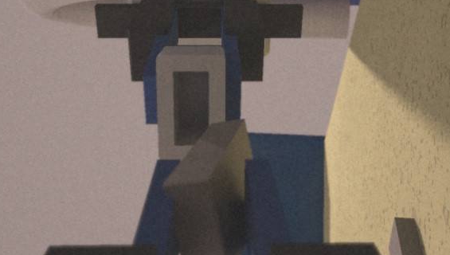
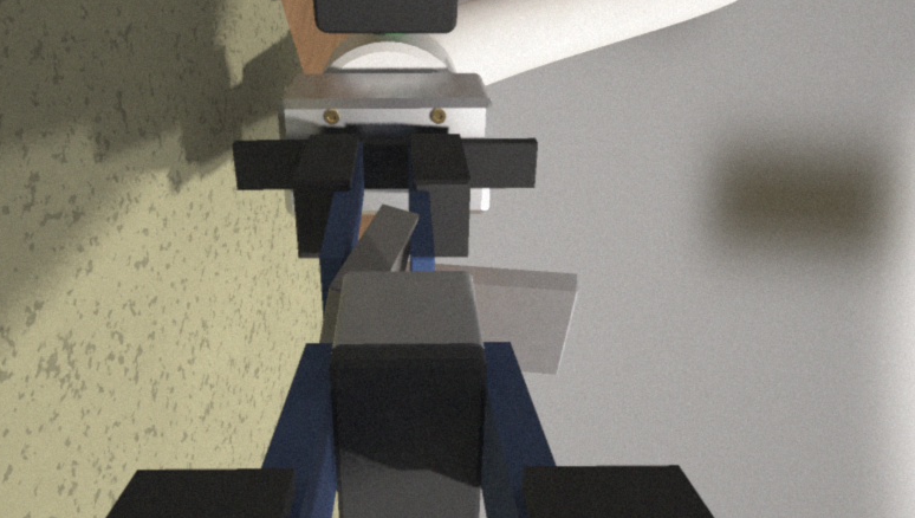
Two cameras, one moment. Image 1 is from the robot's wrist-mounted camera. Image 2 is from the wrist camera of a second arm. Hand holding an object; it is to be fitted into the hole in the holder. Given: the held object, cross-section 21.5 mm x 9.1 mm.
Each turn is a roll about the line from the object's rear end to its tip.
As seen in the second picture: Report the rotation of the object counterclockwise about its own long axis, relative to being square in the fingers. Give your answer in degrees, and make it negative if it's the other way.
-12

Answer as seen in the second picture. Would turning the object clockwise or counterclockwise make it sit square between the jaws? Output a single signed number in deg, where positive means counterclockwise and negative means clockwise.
12

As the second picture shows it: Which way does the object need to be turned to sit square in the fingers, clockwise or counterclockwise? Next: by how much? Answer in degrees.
12° counterclockwise

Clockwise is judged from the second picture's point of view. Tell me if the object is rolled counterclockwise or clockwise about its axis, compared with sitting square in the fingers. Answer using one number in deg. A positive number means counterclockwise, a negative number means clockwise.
-12

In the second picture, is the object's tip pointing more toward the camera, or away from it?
Toward
